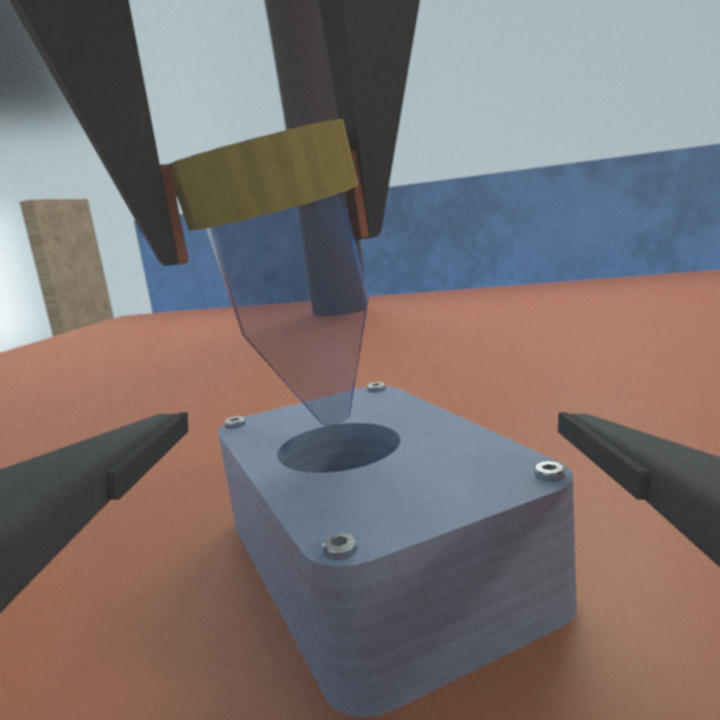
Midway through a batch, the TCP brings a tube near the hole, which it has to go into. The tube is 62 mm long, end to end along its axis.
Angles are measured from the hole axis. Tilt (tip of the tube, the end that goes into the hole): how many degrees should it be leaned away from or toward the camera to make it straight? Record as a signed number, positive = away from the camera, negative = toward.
-5°

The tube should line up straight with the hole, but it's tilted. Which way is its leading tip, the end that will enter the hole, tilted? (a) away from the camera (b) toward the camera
a

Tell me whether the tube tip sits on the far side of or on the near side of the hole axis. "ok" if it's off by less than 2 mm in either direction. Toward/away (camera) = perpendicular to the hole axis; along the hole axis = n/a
ok

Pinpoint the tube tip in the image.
(335, 418)

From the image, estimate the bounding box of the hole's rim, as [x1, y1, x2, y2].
[277, 422, 400, 472]

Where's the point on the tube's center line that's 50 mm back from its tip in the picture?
(273, 205)

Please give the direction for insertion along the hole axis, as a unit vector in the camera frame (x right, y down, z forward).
[0.12, 0.96, 0.24]

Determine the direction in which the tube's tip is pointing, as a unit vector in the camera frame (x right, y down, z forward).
[0.24, 0.91, 0.33]

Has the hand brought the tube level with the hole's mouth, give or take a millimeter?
No

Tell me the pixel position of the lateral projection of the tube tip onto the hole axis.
(335, 418)

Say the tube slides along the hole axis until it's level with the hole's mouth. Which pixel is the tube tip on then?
(338, 445)

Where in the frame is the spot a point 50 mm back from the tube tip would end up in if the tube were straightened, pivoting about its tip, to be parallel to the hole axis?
(305, 198)
